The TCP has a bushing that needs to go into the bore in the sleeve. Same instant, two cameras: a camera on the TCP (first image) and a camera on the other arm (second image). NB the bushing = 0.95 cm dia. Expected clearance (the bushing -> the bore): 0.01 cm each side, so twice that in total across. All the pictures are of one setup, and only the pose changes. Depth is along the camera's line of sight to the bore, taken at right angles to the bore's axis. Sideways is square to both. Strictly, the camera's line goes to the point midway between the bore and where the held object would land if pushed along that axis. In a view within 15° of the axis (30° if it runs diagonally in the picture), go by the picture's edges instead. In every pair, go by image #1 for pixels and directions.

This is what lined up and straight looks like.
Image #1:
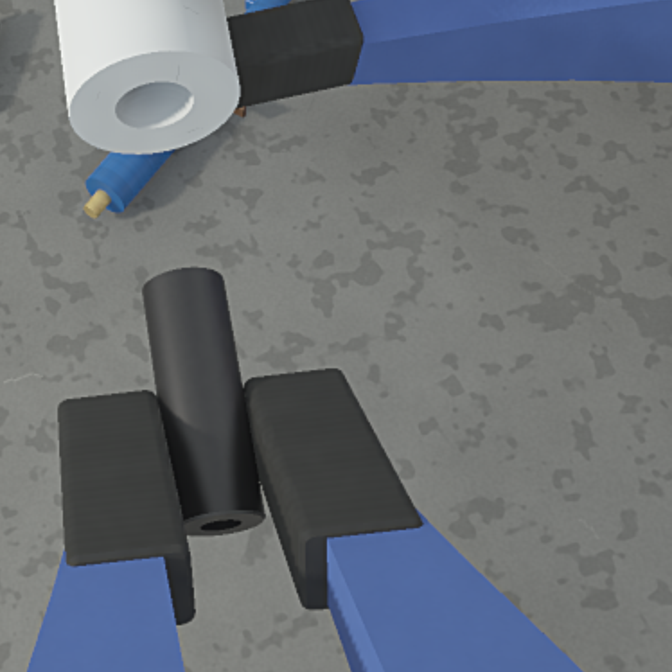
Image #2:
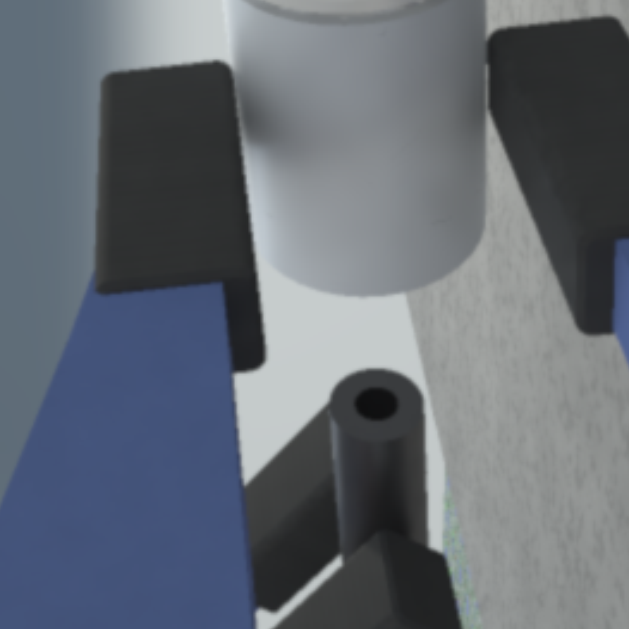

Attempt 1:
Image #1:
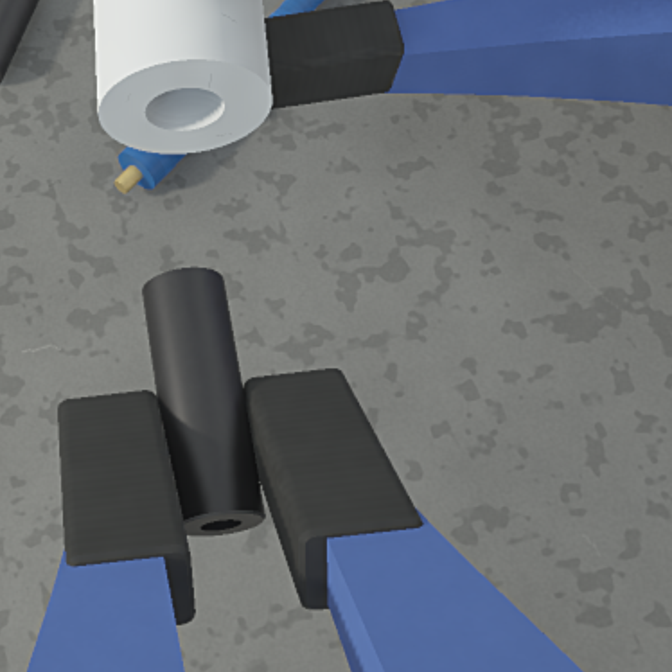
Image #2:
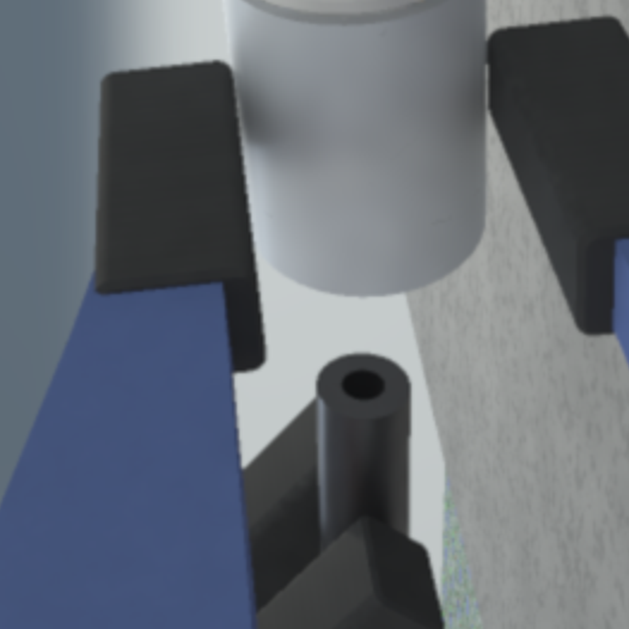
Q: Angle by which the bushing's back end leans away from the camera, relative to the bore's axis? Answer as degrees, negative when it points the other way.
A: -2.5
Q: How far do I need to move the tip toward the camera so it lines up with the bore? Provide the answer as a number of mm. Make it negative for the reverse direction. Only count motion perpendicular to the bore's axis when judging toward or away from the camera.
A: -1.1
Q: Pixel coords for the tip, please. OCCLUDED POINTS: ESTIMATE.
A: [182, 286]
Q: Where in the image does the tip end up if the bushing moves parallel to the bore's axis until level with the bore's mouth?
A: [171, 106]
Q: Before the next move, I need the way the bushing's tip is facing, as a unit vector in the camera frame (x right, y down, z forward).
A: [-0.09, -0.91, 0.41]

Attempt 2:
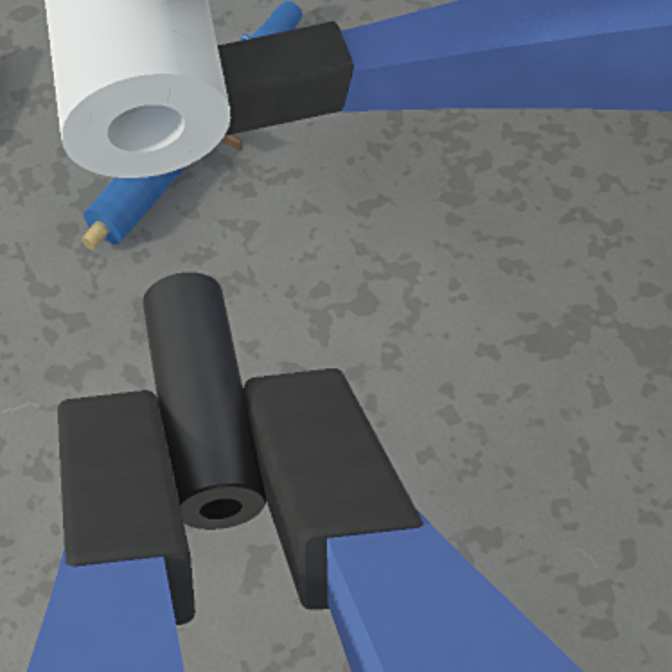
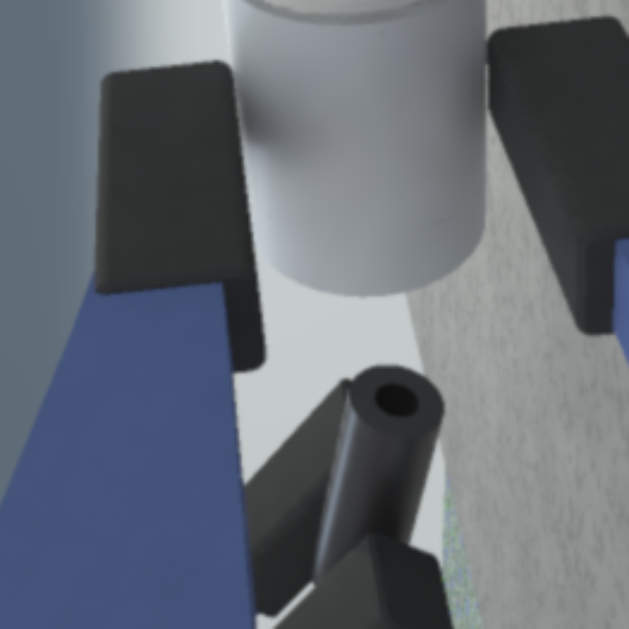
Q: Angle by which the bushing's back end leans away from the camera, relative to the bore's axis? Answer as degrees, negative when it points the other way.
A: -11.2
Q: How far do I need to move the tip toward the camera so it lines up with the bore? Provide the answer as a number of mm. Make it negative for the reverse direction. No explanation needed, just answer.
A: 2.0
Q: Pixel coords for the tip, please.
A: [182, 298]
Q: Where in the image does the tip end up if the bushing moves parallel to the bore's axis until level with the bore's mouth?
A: [156, 136]
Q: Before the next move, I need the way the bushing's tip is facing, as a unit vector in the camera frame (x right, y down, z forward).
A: [-0.07, -0.79, 0.61]

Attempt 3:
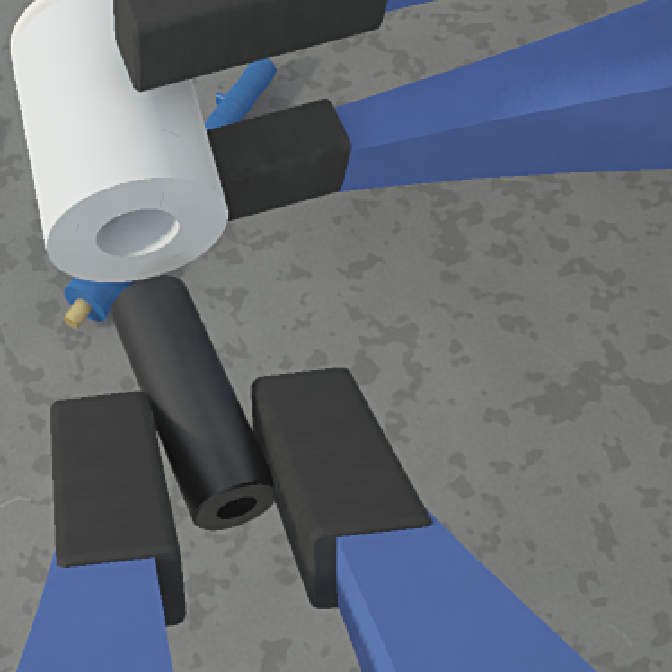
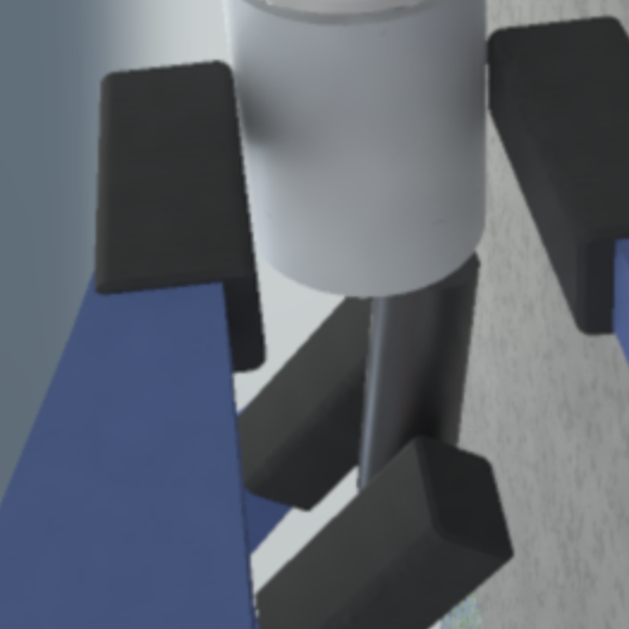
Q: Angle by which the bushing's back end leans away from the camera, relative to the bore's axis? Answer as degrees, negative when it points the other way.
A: -6.9
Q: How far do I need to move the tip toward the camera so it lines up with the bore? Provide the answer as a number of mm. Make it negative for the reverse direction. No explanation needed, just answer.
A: 5.5
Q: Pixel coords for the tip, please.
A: [149, 302]
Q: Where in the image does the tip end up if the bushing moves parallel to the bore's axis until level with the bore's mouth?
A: [139, 258]
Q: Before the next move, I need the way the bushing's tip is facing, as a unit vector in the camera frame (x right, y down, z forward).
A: [-0.27, -0.77, 0.57]

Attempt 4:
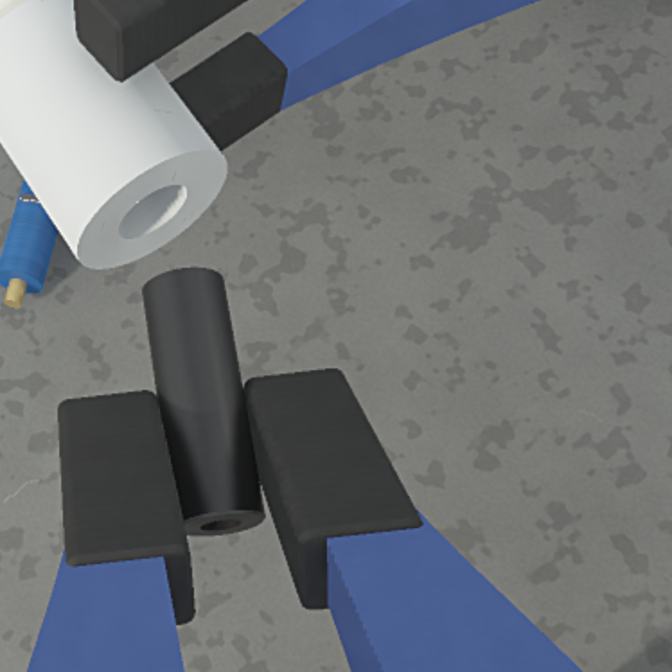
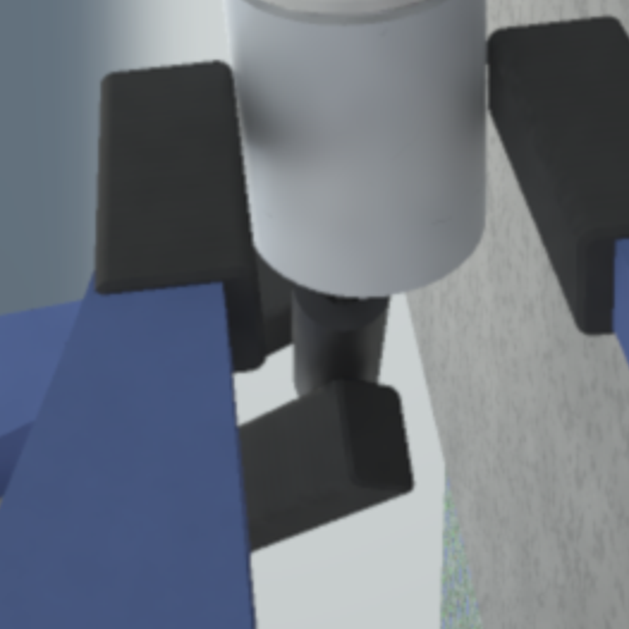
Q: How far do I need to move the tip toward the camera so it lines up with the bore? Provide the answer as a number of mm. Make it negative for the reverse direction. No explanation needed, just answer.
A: -3.0
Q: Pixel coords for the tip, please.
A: [182, 286]
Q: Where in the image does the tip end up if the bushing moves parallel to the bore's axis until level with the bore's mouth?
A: [132, 214]
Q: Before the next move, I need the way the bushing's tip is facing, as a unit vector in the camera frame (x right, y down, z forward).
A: [-0.09, -0.91, 0.41]
